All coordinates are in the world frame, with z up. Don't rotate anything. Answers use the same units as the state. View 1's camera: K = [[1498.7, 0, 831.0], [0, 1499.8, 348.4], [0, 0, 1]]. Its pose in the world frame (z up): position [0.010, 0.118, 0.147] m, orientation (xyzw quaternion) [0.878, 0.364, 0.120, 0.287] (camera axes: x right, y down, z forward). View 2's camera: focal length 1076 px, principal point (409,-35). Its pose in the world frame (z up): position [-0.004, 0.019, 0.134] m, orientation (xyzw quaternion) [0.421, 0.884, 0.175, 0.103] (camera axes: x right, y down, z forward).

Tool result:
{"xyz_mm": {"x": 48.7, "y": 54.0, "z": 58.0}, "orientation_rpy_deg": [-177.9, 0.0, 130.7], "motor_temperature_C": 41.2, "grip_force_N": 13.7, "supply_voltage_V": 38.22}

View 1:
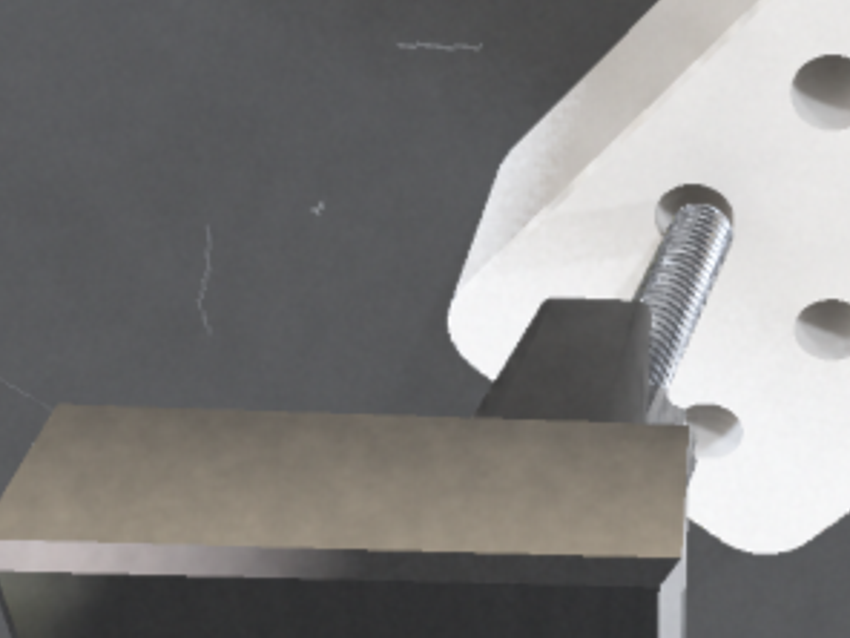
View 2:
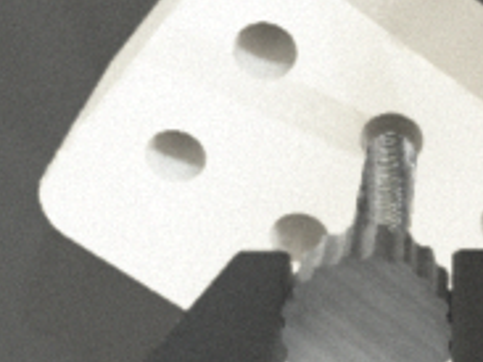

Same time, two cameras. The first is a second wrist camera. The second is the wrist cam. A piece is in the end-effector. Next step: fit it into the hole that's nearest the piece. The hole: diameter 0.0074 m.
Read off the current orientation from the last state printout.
[-177.9, 0.0, 130.7]
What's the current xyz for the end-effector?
{"x": 48.7, "y": 54.0, "z": 58.0}
